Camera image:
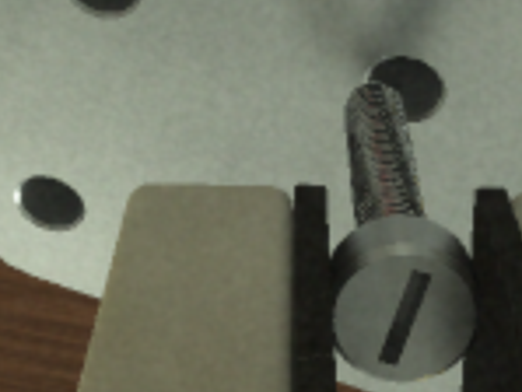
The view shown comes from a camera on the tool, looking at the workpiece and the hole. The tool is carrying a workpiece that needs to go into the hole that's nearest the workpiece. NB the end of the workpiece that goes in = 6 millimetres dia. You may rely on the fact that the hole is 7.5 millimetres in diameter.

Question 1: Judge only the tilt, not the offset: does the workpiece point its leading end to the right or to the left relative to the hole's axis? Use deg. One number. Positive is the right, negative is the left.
-8

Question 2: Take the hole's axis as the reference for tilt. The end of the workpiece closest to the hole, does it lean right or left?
It leans left.

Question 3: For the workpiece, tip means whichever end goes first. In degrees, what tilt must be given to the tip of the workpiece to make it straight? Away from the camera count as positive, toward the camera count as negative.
-18°

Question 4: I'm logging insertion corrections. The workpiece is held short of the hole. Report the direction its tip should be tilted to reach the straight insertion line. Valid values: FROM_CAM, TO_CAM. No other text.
TO_CAM

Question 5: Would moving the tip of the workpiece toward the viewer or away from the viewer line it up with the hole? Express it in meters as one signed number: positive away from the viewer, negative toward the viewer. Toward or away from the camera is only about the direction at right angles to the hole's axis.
-0.0013

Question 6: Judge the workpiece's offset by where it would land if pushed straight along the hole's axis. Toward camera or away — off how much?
1.3 mm away from the camera.
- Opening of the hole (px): [404, 89]
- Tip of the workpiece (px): [373, 108]
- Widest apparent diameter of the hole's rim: 75 px
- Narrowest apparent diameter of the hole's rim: 59 px
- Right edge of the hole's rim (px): [440, 98]
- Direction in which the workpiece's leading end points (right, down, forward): [0.00, -0.34, 0.94]
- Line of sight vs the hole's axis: 37 degrees
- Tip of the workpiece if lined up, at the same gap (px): [400, 104]
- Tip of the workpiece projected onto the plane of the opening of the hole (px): [377, 94]
